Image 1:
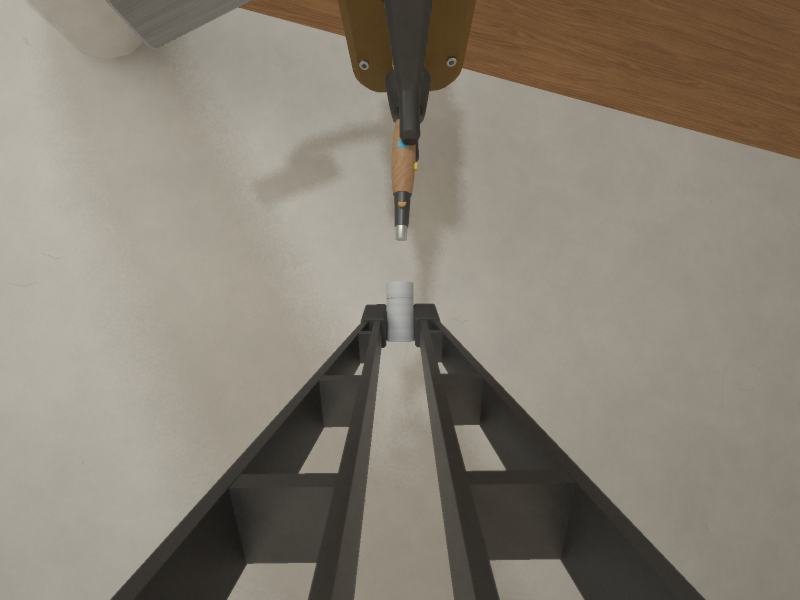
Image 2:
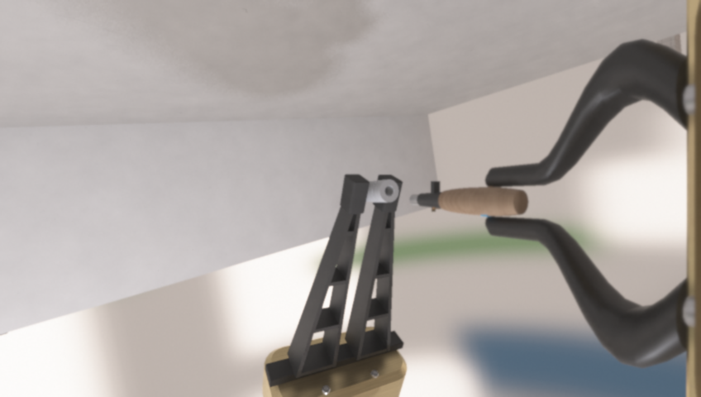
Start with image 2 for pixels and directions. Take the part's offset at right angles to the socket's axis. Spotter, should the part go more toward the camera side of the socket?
Yes
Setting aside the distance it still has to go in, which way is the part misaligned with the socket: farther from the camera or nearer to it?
Farther
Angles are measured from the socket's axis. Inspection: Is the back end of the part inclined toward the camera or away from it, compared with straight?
The back end is inclined 3° away from the camera.
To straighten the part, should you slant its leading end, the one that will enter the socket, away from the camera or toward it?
away
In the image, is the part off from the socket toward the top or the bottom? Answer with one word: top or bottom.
bottom
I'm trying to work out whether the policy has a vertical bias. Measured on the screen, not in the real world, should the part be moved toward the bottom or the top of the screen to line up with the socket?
Top
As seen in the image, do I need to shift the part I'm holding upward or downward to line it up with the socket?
upward
